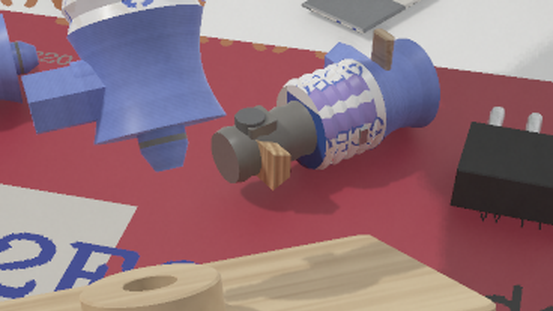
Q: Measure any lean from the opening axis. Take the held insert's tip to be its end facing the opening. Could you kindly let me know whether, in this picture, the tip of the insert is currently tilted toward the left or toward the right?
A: The tip is tilted toward the right.

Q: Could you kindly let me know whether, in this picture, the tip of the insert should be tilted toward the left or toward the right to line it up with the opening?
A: The tip should be tilted toward the left.

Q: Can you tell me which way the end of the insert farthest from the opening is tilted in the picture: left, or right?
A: Left

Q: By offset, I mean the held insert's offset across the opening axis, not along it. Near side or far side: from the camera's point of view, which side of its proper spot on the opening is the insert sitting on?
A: Far side

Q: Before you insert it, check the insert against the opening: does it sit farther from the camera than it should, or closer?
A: Farther

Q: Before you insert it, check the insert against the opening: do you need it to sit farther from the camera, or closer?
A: Closer

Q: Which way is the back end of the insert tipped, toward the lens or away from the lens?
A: Away from the lens

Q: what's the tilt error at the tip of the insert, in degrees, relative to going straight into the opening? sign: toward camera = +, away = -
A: +8°

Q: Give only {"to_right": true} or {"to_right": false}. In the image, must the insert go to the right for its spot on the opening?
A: {"to_right": false}
